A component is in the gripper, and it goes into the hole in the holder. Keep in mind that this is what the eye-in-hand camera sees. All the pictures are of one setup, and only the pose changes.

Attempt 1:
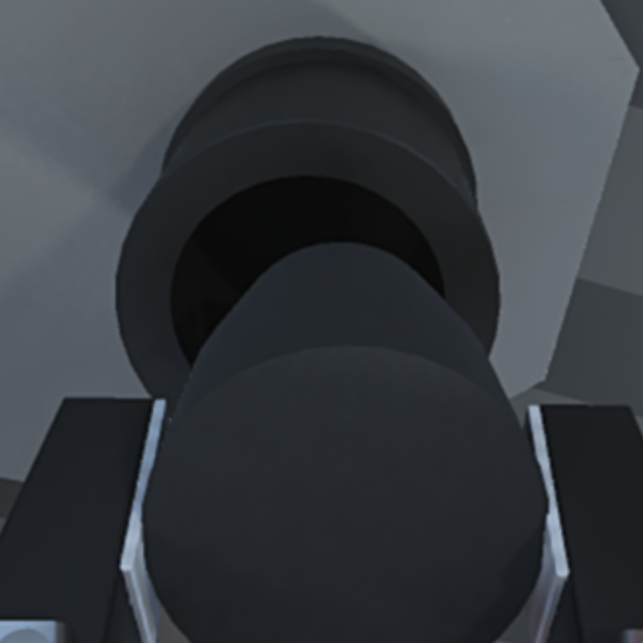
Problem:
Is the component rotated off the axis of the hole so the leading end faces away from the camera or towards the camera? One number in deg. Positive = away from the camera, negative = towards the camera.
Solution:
1
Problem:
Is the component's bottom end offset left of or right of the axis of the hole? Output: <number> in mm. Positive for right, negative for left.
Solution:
4.2

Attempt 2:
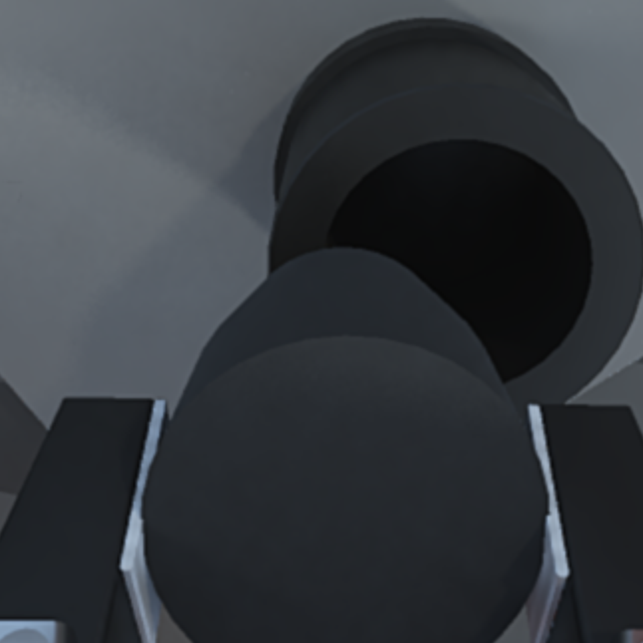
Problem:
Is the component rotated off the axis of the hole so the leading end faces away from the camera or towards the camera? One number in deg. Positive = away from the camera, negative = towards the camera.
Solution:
2
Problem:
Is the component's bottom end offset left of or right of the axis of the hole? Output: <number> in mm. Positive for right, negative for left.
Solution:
-15.5
